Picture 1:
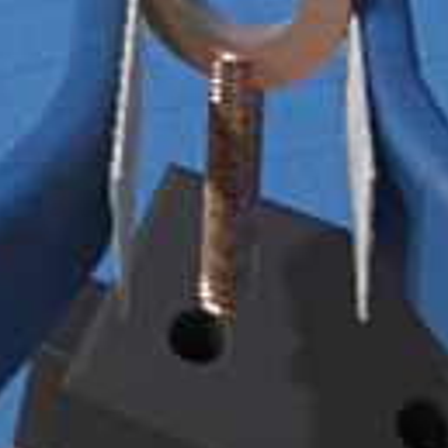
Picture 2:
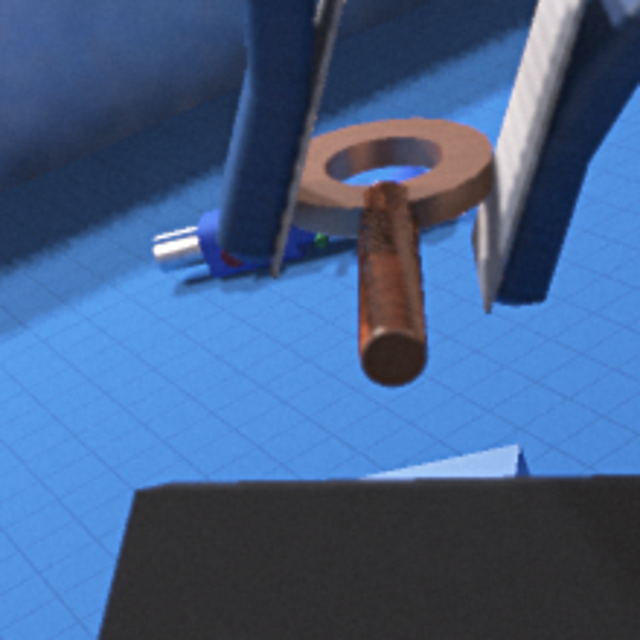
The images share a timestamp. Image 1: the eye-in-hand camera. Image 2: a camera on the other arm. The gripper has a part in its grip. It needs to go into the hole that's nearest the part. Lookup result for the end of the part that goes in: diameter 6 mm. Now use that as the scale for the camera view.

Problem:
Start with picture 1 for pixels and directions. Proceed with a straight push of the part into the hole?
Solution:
No. Swing the part's tail end 4 degrees right and 24 degrees toward the camera, pivoting on its tip. Move the part 3 mm left and 3 mm away from the camera. Then push it straight in.
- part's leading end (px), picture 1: x=227, y=298
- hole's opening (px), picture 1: x=199, y=335
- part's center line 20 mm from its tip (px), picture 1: x=235, y=142
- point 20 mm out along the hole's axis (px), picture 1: x=208, y=252
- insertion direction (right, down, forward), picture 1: [-0.07, 0.67, 0.74]
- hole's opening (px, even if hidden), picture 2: x=333, y=544
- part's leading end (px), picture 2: x=393, y=359
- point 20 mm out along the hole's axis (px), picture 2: x=363, y=344
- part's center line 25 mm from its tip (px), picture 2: x=388, y=233
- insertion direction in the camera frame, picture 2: [0.02, 0.74, -0.68]
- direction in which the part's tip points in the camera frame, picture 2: [0.18, 0.41, -0.89]
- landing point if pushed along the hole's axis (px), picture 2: x=371, y=528
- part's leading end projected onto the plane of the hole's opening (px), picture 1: x=218, y=364
